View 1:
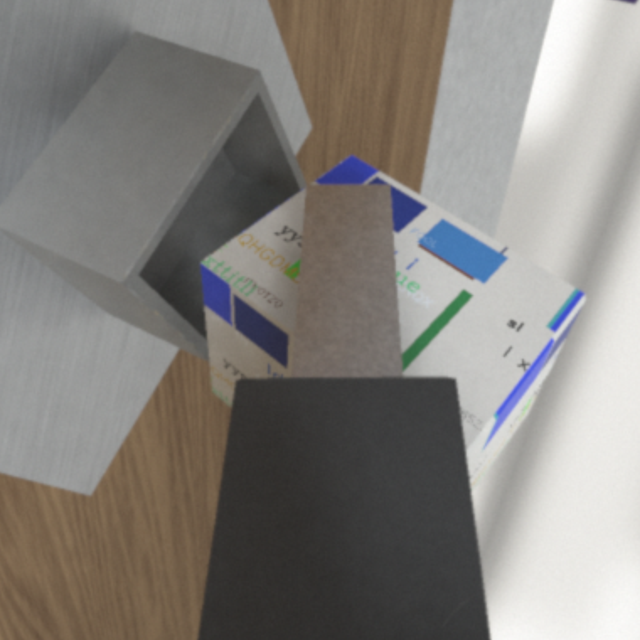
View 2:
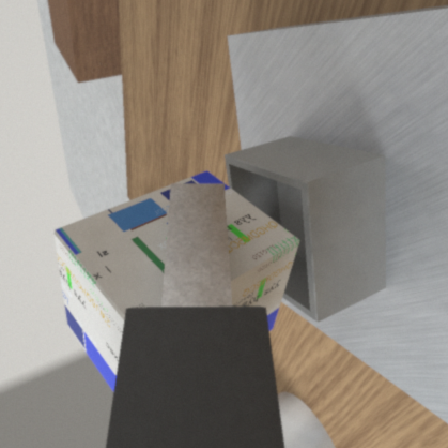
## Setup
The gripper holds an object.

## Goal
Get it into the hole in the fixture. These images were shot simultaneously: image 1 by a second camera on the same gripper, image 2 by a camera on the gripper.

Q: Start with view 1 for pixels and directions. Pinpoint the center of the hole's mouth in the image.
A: [235, 229]
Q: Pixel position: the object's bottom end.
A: [279, 273]
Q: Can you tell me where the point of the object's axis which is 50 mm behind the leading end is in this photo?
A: [492, 425]
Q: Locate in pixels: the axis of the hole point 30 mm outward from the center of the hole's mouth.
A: [364, 281]
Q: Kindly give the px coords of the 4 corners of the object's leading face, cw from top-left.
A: [201, 261], [347, 157], [333, 281], [212, 386]
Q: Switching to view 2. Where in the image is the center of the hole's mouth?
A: [266, 232]
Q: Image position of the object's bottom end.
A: [241, 249]
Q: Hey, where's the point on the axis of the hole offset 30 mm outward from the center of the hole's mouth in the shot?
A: [188, 262]
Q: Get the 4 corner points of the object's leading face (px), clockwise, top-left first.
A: [209, 172], [299, 239], [273, 325], [199, 257]
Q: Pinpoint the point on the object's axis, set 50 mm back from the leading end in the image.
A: [102, 325]
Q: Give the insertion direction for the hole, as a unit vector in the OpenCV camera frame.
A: [0.87, -0.29, 0.39]
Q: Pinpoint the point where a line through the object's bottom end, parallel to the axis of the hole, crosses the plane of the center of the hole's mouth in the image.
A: [275, 236]
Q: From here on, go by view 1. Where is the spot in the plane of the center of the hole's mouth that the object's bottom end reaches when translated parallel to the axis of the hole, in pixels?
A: [223, 250]
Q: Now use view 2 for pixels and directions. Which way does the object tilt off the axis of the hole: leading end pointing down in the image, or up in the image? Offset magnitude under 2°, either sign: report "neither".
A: up
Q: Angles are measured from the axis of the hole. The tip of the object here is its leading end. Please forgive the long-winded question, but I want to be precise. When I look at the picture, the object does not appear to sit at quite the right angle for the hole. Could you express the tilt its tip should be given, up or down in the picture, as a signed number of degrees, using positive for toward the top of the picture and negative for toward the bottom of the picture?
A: -6°
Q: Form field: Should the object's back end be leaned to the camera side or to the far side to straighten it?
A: The back end should be leaned 10° to the far side.
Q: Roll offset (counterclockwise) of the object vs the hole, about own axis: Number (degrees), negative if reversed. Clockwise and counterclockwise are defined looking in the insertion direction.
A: -22
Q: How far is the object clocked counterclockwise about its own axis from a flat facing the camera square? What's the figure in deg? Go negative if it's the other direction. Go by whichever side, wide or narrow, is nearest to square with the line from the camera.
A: +34
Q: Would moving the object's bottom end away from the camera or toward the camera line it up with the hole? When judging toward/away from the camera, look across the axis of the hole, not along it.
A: away
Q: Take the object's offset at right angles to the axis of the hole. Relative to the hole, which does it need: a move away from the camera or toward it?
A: away
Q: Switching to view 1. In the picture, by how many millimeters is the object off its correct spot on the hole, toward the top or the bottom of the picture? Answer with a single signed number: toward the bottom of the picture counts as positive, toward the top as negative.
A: +5 mm
